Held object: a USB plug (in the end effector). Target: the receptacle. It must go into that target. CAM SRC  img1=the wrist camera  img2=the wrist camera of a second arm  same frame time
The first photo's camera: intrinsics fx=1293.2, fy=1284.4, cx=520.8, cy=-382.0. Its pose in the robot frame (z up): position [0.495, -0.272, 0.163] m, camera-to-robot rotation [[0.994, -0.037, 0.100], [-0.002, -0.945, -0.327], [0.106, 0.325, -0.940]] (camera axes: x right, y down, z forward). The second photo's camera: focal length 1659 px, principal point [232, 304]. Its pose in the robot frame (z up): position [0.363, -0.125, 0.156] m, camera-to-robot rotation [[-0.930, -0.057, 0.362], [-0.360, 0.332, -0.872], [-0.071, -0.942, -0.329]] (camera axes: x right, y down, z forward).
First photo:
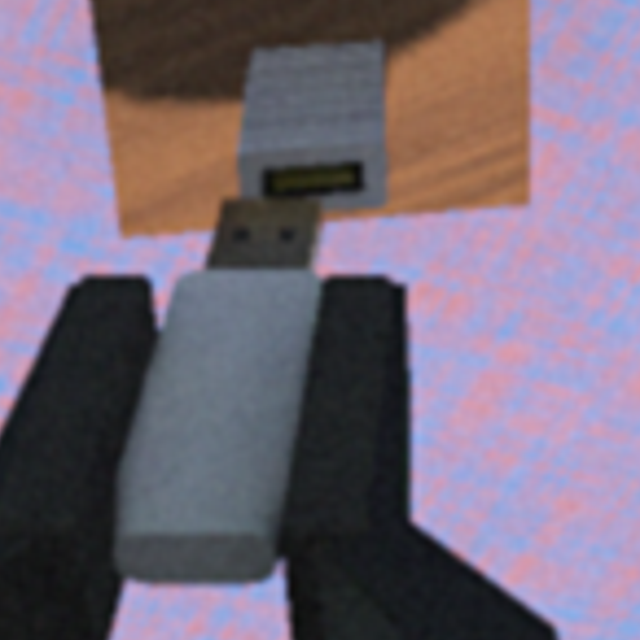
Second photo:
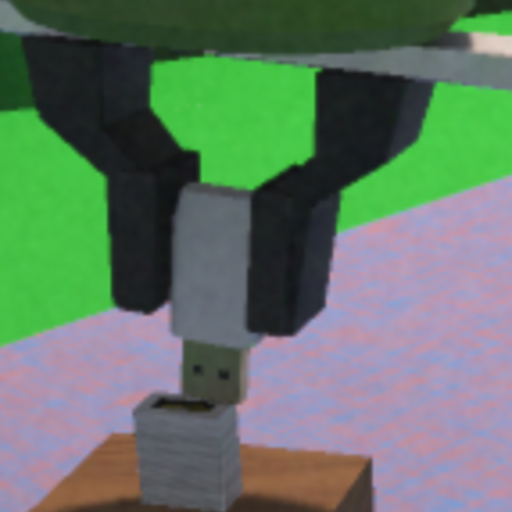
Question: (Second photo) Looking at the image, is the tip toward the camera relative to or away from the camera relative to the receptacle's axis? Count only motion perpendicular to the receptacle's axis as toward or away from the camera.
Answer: away
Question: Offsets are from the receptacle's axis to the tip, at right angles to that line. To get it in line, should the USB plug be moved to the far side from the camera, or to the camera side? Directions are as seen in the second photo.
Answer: To the camera side, 1.0 mm.
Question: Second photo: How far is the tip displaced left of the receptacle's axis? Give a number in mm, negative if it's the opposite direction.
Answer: -5.6
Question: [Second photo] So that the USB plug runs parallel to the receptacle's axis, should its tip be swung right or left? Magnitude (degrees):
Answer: 7° right
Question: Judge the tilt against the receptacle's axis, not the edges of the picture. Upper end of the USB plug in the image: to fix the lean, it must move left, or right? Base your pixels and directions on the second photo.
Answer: left
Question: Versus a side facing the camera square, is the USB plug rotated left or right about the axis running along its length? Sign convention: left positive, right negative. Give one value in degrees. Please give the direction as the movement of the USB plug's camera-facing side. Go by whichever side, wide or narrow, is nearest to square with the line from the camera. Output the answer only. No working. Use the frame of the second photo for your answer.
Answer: +21
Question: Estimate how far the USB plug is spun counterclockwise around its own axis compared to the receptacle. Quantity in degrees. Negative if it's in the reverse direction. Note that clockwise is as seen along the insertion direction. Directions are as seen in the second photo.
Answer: 0
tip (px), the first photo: [273, 210]
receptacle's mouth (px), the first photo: [312, 180]
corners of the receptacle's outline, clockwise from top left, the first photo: [259, 168], [363, 160], [365, 192], [262, 200]
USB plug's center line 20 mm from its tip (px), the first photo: [240, 360]
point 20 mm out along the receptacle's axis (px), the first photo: [304, 319]
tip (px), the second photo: [214, 396]
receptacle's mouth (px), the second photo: [184, 405]
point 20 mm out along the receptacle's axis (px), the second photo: [175, 304]
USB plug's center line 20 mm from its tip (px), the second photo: [218, 296]
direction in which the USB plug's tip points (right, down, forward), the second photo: [-0.04, 0.94, 0.33]
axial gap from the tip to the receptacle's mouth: 0.8 mm
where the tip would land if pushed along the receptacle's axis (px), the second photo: [214, 400]
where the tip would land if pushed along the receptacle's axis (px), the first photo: [274, 204]
